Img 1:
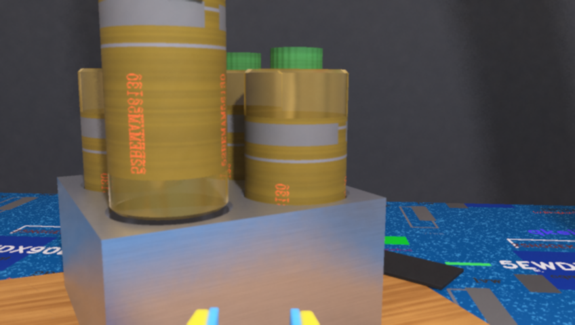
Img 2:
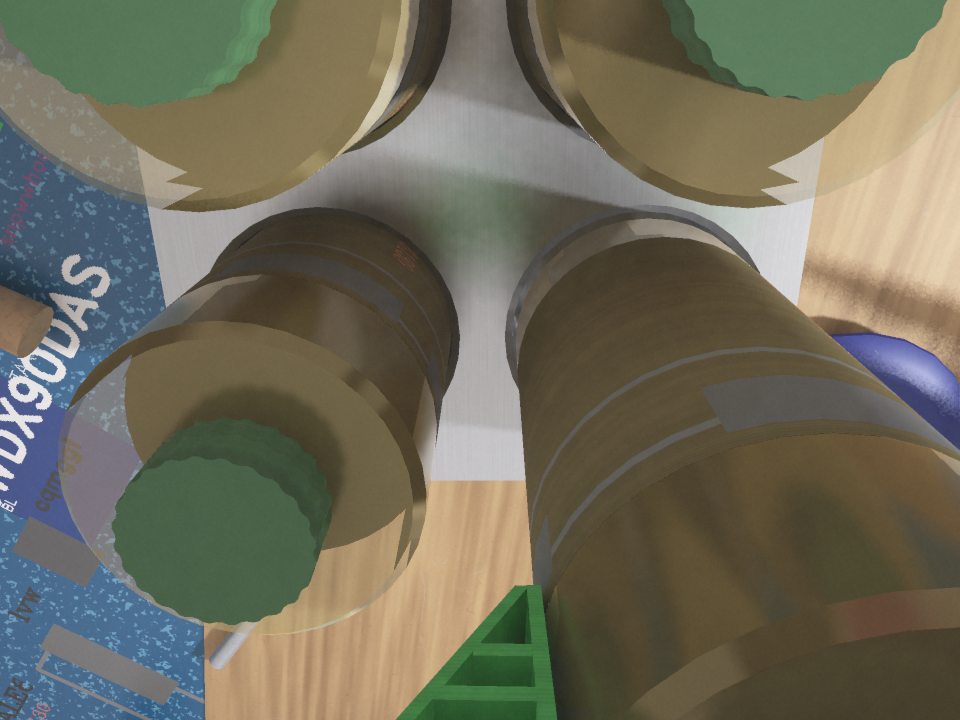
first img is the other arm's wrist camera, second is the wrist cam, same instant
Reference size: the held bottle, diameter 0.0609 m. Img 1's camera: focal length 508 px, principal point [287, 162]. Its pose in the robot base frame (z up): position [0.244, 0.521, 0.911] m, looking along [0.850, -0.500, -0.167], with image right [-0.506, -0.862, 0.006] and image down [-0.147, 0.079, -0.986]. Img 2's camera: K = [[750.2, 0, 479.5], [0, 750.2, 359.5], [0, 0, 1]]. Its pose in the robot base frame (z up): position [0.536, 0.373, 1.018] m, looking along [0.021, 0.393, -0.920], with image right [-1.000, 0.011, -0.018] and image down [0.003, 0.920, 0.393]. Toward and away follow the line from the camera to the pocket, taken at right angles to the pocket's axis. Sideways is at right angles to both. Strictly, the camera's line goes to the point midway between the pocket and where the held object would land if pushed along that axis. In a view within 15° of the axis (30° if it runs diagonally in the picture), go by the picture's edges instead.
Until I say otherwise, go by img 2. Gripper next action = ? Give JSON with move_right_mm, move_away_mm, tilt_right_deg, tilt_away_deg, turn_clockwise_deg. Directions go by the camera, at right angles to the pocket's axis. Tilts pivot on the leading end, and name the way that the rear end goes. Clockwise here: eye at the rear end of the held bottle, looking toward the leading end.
{"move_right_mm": -0.1, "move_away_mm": -0.1, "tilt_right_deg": 0, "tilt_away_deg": 0, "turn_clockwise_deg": 0}
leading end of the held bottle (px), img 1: [170, 205]
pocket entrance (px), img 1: [170, 207]
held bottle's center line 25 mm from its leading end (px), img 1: [169, 158]
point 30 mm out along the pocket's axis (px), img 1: [168, 151]
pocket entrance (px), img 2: [636, 336]
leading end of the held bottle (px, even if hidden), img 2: [637, 338]
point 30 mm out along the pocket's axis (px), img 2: [660, 386]
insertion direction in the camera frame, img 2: [0.02, -0.39, 0.92]
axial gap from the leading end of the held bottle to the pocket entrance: 1 mm
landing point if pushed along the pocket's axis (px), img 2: [636, 336]
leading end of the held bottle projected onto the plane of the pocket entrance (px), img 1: [170, 207]

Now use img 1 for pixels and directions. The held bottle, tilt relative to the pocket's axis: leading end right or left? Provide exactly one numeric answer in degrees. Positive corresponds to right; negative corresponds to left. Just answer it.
0.0
